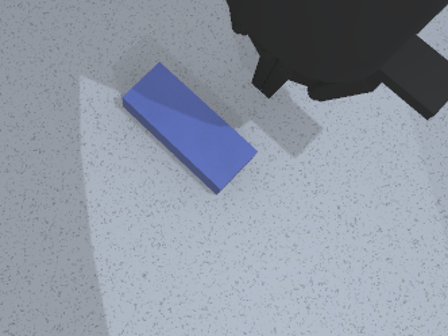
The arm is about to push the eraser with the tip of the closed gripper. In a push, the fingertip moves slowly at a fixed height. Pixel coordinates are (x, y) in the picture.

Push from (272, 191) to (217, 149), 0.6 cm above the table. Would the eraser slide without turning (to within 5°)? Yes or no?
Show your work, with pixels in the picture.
In the picture, it goes mostly left.
The center of mass is at (188, 128).
The push's line passes through the center of mass.
Pushing left, through the center of mass, slides it with almost no turn.
Answer: Yes
